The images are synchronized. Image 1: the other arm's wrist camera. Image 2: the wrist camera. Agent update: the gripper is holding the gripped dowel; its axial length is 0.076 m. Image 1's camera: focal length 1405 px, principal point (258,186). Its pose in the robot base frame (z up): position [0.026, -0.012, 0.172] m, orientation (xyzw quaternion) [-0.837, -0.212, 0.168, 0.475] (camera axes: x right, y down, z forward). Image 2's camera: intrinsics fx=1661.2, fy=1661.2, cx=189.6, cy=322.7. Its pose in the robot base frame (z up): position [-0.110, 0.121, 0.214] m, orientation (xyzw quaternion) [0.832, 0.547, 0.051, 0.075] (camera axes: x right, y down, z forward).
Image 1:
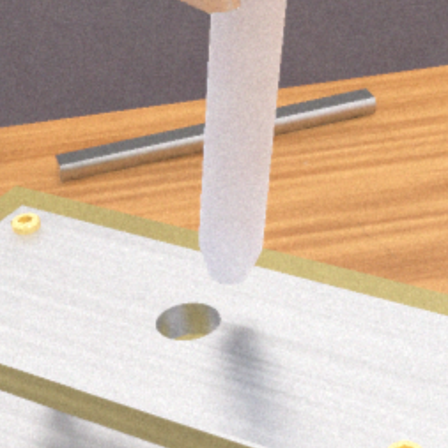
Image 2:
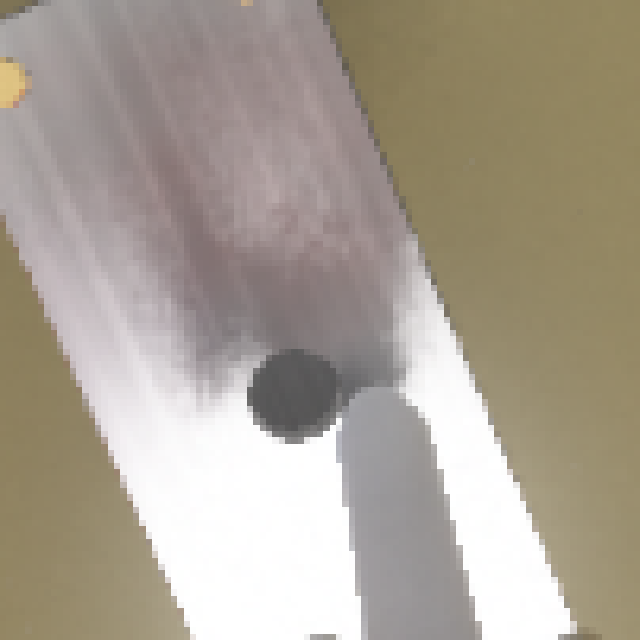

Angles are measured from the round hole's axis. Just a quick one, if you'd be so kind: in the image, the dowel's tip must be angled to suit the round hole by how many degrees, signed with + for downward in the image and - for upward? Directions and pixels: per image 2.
+15°

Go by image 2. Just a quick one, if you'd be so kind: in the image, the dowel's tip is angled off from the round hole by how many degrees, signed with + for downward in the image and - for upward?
-15°

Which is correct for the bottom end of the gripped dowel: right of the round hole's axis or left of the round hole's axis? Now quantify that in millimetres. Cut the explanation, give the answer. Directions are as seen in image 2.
right, 7.3 mm

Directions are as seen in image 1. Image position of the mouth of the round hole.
(188,321)

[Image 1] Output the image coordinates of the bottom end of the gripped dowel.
(228,269)

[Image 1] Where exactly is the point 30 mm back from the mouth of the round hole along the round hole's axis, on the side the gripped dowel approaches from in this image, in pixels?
(163,131)

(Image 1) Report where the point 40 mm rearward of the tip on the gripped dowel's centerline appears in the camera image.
(246,38)

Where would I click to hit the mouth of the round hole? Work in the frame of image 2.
(295,396)

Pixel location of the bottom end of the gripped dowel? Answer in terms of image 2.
(378,413)

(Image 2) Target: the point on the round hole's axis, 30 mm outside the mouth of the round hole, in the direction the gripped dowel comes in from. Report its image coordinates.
(320,483)

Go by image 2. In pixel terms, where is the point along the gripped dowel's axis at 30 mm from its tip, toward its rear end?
(415,602)

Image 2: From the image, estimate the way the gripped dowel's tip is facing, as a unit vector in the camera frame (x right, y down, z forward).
[0.01, -0.43, 0.90]

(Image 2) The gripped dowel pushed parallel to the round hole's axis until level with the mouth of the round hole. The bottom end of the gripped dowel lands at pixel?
(371,399)

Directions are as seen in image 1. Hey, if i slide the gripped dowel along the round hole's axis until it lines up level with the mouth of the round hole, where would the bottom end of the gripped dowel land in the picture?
(232,302)

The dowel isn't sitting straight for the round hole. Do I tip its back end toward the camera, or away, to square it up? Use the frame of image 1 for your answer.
Away

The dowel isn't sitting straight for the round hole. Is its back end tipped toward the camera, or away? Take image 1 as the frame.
Toward
